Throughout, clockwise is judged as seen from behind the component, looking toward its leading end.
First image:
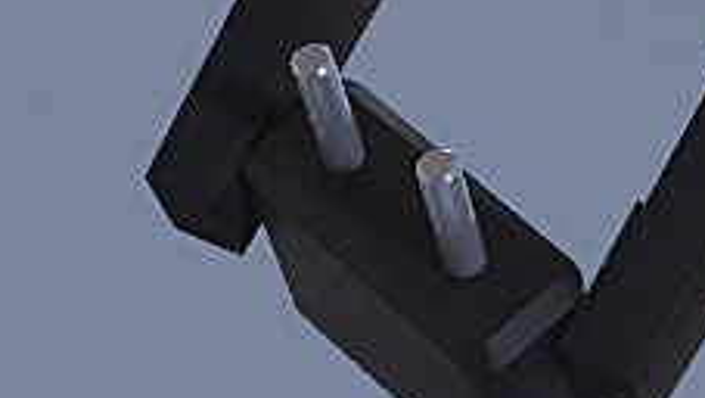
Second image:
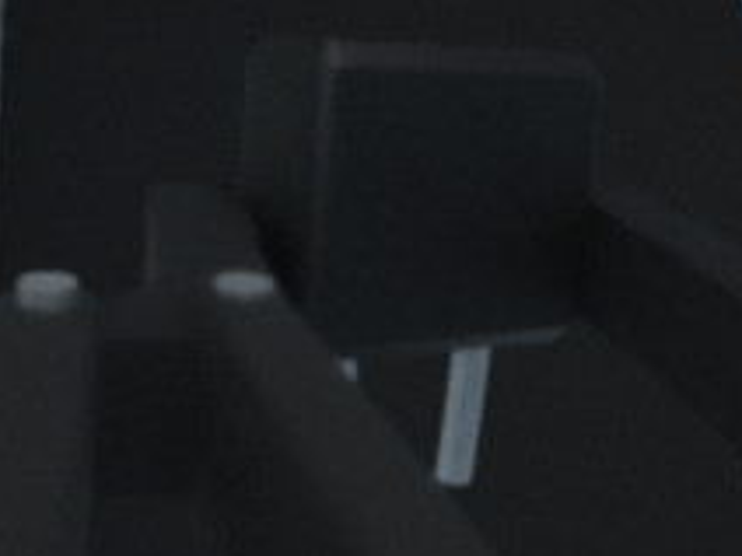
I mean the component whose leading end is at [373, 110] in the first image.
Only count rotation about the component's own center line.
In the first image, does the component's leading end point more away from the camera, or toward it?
Toward
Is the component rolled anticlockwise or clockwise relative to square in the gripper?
Anticlockwise
